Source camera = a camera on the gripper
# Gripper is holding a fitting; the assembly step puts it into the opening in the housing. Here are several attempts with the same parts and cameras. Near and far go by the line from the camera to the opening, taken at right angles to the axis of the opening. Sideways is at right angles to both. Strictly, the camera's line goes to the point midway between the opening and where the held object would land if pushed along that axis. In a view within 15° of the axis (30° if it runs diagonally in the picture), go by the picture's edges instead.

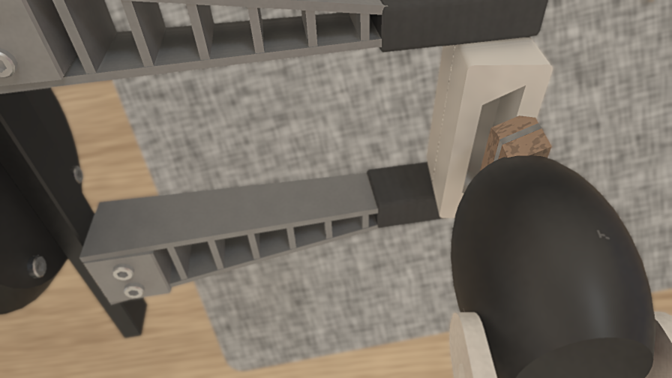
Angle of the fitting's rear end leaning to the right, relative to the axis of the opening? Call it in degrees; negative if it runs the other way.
0
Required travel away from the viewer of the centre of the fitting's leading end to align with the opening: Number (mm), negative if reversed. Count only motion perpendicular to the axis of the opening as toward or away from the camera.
0.0
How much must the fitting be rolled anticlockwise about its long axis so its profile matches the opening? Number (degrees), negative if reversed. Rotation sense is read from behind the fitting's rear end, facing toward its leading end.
0
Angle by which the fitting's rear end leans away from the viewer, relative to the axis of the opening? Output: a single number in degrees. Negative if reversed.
0
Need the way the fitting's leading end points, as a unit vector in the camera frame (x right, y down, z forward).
[0.00, -0.67, 0.74]
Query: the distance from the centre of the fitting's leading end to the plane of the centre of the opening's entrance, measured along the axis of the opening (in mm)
4.0 mm

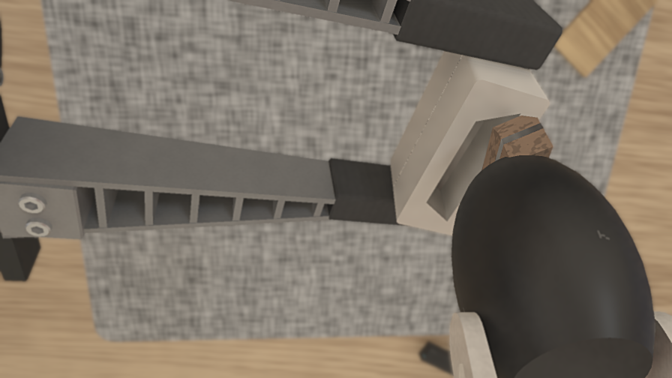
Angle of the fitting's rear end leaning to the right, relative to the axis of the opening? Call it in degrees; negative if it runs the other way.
0
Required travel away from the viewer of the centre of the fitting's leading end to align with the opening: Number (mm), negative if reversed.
0.6
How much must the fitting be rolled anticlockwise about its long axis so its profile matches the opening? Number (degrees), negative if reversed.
-18
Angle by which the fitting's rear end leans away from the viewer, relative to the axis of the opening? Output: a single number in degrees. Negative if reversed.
0
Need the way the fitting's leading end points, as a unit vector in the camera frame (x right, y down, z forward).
[0.01, -0.67, 0.74]
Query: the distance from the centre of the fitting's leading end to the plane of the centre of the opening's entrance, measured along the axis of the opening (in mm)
1.9 mm

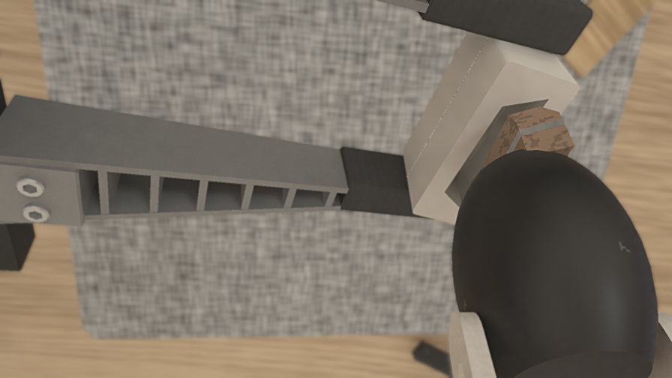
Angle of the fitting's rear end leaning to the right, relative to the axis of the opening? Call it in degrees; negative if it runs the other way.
-4
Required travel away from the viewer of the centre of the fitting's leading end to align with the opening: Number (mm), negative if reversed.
1.1
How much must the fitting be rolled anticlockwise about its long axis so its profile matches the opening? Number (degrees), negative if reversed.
-12
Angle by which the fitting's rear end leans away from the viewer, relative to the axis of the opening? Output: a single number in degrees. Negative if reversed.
4
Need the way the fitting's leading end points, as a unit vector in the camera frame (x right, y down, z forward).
[0.03, -0.74, 0.67]
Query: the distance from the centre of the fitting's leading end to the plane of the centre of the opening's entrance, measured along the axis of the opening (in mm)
1.3 mm

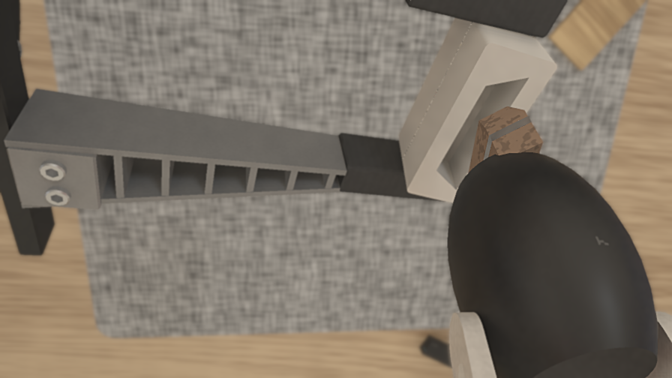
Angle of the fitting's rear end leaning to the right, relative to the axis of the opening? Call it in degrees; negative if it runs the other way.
2
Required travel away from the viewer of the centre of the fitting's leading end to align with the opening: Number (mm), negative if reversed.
2.1
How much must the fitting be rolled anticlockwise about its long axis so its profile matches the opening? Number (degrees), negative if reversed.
-21
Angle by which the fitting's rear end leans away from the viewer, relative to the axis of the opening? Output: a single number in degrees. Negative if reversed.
6
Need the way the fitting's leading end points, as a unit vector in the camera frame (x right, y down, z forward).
[-0.08, -0.72, 0.69]
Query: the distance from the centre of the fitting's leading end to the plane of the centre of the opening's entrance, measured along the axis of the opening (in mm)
9.8 mm

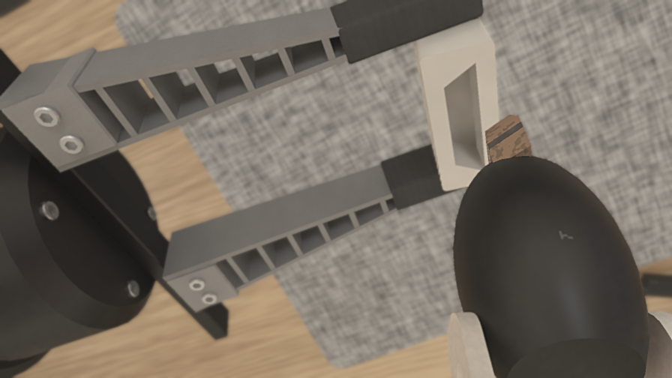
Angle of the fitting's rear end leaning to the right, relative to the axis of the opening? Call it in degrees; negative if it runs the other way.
-3
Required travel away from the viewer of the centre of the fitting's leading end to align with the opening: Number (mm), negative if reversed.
1.2
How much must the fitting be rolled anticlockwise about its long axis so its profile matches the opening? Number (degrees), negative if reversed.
-2
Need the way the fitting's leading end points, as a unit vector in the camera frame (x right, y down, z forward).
[0.05, -0.67, 0.74]
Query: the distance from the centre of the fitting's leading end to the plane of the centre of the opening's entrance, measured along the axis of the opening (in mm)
18.6 mm

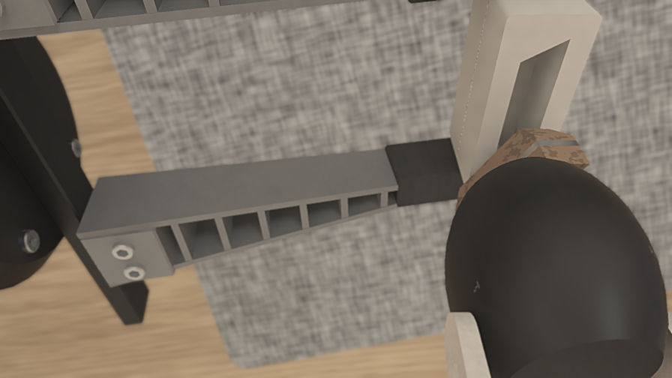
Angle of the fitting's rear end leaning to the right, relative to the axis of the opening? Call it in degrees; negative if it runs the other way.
0
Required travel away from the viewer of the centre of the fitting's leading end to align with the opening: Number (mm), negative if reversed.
-7.4
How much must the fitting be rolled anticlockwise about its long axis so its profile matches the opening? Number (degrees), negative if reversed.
30
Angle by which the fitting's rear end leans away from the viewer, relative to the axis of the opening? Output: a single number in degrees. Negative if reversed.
0
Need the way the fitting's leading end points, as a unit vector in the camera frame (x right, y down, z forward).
[0.02, -0.67, 0.75]
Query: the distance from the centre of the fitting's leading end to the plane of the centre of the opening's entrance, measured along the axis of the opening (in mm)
1.4 mm

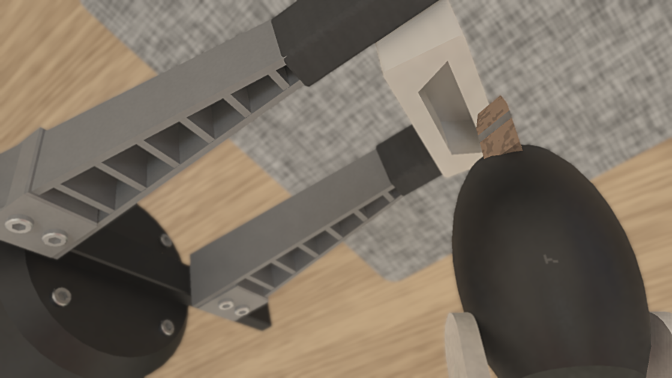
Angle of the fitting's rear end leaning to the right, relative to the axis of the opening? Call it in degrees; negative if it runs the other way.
-5
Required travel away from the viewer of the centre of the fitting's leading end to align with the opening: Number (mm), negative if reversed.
0.1
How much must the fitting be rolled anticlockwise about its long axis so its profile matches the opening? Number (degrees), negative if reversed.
0
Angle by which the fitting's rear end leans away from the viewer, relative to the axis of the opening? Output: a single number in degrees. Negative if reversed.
-4
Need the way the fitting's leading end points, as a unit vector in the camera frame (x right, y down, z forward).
[0.00, -0.80, 0.60]
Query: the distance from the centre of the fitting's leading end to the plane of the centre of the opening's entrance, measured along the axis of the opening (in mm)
9.9 mm

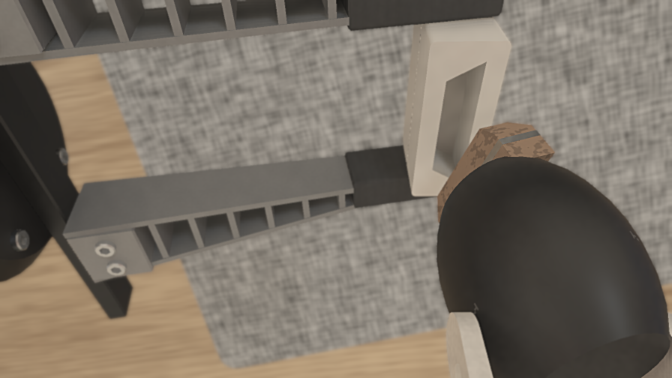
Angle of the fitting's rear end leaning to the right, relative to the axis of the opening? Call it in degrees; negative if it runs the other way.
9
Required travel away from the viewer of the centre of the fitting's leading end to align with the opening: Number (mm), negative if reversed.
-2.1
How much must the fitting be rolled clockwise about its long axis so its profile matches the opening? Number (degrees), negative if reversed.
-20
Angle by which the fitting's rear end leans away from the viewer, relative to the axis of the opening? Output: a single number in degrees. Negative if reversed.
4
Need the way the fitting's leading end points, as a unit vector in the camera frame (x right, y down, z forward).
[-0.17, -0.66, 0.74]
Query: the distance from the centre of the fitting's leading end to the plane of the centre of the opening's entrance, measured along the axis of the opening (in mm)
11.1 mm
